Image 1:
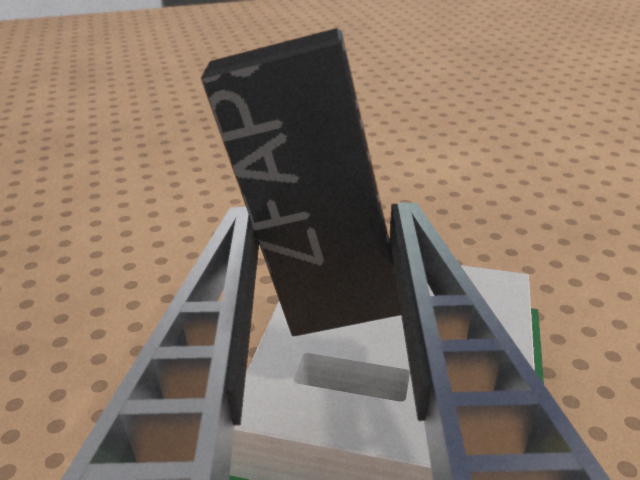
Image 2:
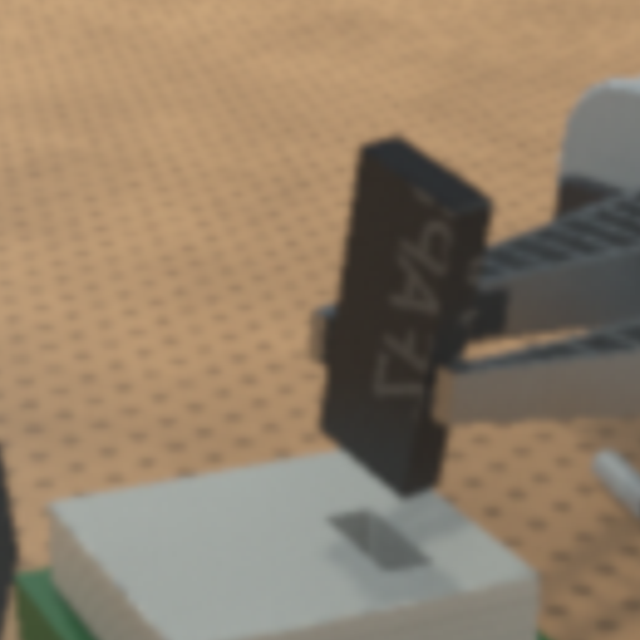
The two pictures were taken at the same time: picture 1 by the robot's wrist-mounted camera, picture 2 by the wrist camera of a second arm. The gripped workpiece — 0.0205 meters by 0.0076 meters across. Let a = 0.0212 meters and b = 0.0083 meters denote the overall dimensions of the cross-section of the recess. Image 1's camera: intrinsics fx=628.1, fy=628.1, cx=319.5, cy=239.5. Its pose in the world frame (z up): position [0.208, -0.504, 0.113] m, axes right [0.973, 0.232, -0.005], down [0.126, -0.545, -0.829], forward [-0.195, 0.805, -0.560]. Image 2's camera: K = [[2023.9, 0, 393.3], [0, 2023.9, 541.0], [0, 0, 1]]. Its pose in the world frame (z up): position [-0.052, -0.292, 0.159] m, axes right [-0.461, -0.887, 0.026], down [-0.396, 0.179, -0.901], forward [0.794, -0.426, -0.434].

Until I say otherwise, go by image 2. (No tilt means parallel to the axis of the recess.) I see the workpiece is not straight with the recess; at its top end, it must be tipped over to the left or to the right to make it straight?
It must be tipped to the left.

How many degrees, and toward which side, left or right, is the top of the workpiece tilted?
7 degrees, right

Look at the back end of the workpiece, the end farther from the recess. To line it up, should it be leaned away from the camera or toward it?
Away

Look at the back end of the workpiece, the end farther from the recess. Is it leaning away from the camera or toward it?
Toward it

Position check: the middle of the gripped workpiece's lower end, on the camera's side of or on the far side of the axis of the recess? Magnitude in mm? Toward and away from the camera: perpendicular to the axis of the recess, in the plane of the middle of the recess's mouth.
camera's side, 1.8 mm

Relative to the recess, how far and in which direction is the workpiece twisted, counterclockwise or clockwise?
It's twisted 14° counterclockwise.

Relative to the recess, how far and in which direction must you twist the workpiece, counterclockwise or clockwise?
Twist it 14° clockwise.
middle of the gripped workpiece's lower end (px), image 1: (347, 314)
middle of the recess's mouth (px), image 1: (352, 376)
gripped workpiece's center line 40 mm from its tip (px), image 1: (287, 105)
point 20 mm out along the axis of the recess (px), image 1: (354, 293)
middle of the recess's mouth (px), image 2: (378, 539)
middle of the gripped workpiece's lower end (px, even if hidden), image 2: (377, 459)
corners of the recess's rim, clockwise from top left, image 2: (323, 517), (371, 508), (435, 562), (385, 573)
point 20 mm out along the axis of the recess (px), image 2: (381, 417)
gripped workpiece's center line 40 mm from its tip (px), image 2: (417, 224)
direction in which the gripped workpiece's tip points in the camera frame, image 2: [-0.14, 0.78, 0.61]
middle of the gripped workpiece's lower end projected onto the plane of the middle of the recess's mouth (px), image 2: (375, 544)
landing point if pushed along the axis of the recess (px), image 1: (346, 370)

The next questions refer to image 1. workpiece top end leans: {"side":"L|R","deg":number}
{"side":"L","deg":14}
